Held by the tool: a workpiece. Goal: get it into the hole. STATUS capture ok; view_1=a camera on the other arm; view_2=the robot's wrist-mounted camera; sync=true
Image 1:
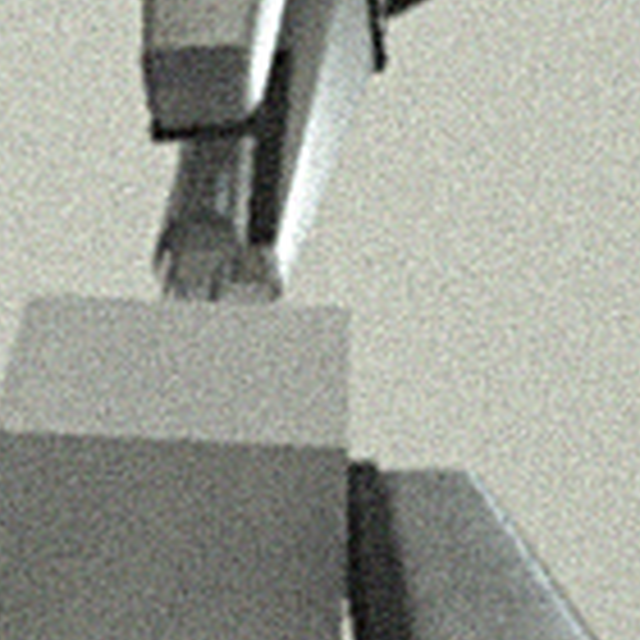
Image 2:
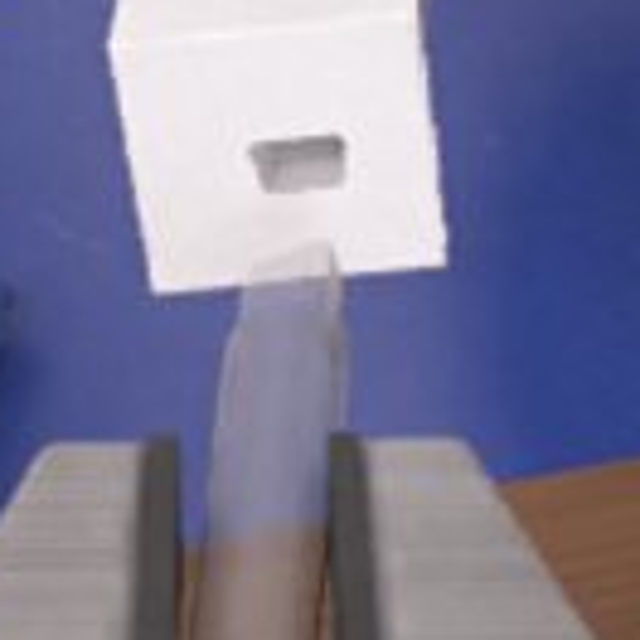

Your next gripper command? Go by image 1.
Tilt the workpiece's tail end 2° to the near side, pivoting on its tip. Turn it 18° clockwise, as seen from its tail end. Then guide it straight in.
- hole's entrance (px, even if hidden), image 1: (175, 425)
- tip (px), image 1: (187, 314)
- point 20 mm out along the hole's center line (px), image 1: (197, 275)
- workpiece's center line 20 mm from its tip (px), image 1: (208, 198)
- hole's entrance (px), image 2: (300, 166)
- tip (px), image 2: (297, 273)
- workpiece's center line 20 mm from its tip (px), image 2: (276, 453)
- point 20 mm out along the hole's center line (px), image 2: (295, 316)
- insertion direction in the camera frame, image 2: [0.05, -0.33, 0.94]
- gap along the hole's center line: 14 mm
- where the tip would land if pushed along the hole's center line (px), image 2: (301, 169)
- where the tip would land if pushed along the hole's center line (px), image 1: (171, 425)
